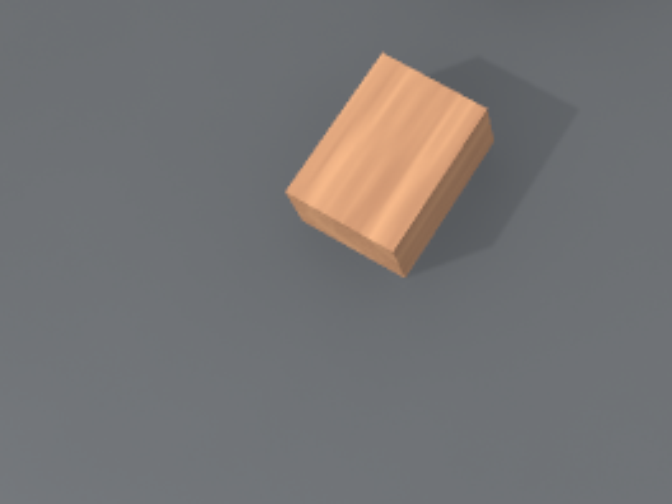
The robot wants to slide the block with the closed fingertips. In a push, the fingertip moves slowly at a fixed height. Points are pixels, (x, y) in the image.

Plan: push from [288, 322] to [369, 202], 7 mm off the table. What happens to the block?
It slides along with almost no turn.
